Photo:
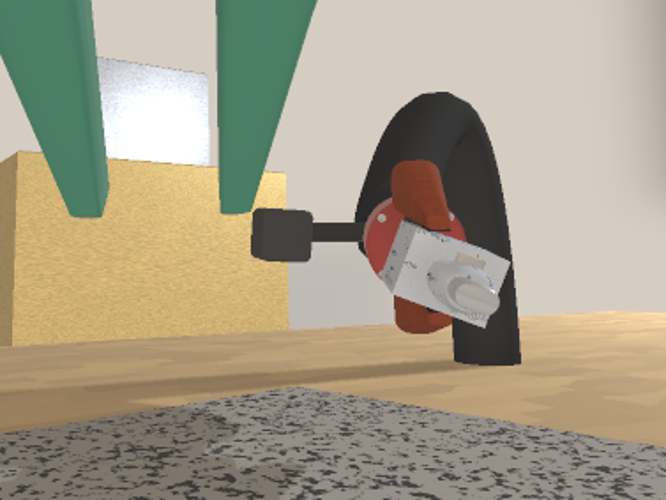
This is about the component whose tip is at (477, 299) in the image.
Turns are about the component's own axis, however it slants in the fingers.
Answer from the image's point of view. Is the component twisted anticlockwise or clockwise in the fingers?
Clockwise
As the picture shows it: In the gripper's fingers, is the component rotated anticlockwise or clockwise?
Clockwise
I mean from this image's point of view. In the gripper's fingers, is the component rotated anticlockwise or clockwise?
Clockwise
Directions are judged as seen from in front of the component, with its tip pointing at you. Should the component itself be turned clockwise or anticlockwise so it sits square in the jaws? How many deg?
21 degrees anticlockwise
